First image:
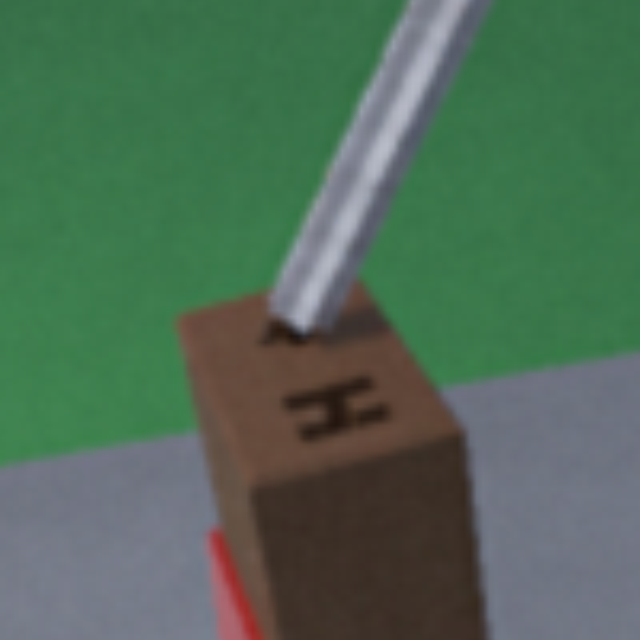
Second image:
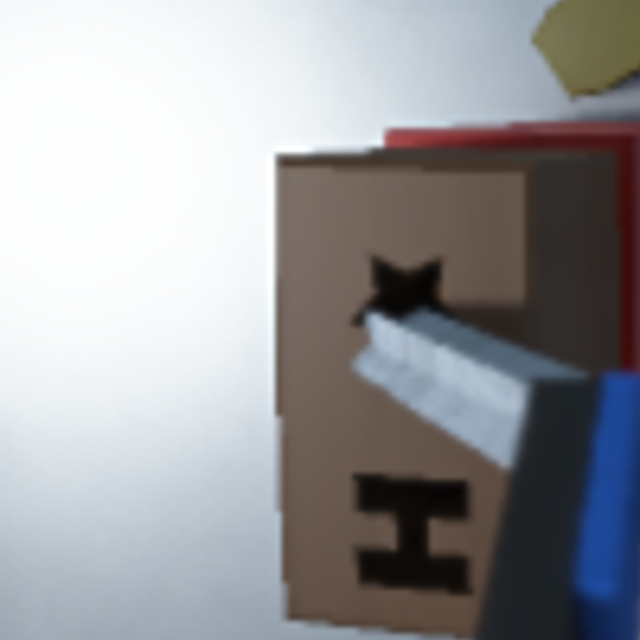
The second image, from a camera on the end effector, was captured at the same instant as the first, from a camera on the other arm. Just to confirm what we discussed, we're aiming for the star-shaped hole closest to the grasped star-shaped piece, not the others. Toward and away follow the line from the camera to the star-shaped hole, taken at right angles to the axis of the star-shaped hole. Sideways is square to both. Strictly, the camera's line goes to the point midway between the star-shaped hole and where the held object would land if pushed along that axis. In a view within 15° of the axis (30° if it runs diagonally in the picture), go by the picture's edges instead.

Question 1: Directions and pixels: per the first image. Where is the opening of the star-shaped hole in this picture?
(292, 329)

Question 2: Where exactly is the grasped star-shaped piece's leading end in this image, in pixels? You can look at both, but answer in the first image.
(296, 316)

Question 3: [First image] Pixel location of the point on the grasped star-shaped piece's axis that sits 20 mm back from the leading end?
(362, 178)

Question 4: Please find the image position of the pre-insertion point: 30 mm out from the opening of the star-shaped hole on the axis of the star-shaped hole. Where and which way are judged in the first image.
(256, 120)

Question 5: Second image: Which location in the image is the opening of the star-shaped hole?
(406, 306)

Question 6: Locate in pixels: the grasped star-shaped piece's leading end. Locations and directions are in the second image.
(396, 350)

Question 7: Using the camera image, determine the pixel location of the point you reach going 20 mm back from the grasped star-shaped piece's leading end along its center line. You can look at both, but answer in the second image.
(462, 385)

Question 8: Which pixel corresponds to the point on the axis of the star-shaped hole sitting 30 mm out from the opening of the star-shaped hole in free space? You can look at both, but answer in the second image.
(284, 349)

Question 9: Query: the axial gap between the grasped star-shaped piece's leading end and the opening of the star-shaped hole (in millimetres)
3.7

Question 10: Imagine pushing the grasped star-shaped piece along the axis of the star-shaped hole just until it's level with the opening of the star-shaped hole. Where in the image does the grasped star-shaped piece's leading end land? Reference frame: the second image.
(409, 345)

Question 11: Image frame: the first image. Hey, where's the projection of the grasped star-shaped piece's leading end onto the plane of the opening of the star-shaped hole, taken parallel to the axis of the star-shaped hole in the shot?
(300, 340)

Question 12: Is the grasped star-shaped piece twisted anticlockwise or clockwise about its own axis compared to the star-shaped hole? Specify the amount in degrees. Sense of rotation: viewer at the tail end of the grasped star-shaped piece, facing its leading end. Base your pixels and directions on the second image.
0°

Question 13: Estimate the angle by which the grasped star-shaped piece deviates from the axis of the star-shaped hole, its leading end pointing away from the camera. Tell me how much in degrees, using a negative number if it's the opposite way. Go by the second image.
32

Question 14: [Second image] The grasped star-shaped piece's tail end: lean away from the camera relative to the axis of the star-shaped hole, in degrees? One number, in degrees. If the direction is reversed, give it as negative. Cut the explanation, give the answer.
-32

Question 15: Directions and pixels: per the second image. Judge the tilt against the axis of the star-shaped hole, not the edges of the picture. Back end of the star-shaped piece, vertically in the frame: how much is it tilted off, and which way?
13°, down

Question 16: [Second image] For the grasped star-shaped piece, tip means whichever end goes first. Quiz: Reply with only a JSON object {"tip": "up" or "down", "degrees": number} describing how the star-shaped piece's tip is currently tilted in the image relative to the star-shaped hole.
{"tip": "up", "degrees": 13}
